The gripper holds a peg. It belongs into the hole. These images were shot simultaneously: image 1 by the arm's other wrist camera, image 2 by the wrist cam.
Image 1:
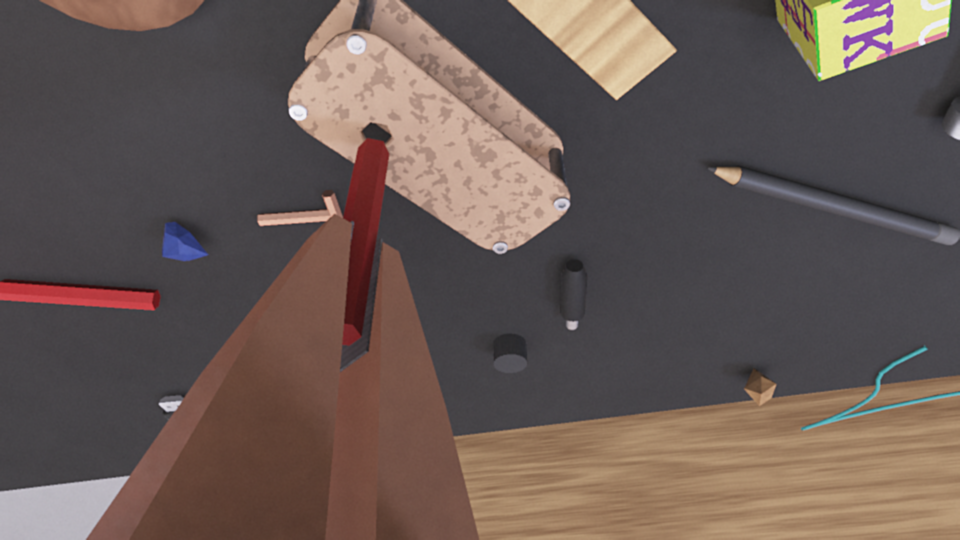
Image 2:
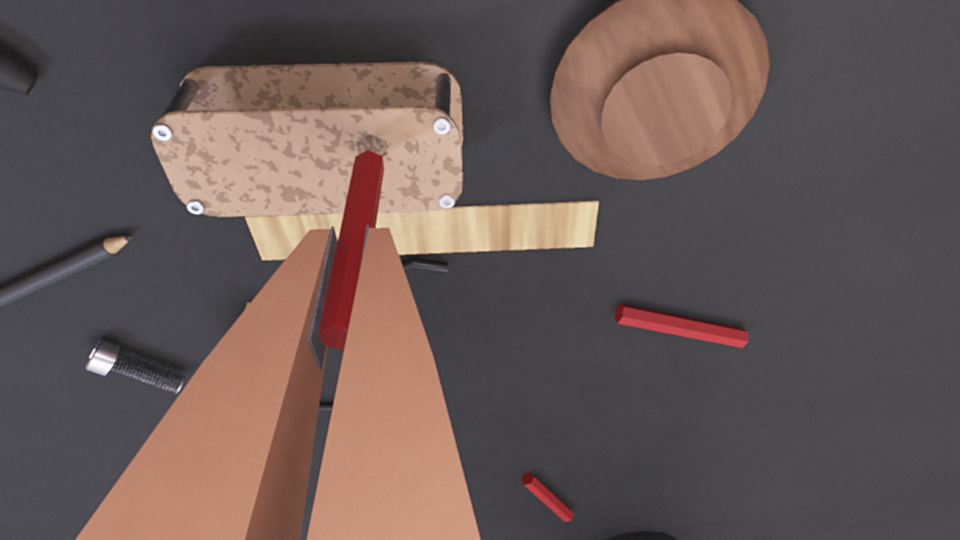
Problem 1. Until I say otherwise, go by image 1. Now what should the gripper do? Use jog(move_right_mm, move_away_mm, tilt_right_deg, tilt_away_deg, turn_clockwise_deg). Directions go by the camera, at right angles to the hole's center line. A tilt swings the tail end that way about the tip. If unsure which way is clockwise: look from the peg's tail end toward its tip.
jog(0.0, 0.0, 0, 0, 0)
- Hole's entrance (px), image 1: [376, 135]
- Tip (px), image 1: [373, 150]
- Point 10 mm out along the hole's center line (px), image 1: [372, 156]
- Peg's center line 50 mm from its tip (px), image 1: [350, 278]
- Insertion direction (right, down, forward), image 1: [0.00, -0.74, 0.67]
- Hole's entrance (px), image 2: [372, 148]
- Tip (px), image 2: [369, 162]
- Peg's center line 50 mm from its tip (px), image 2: [348, 284]
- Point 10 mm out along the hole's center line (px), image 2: [368, 168]
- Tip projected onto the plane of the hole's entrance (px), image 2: [372, 148]
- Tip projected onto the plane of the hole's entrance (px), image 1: [376, 135]
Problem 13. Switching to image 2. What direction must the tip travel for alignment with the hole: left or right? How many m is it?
0.000 m
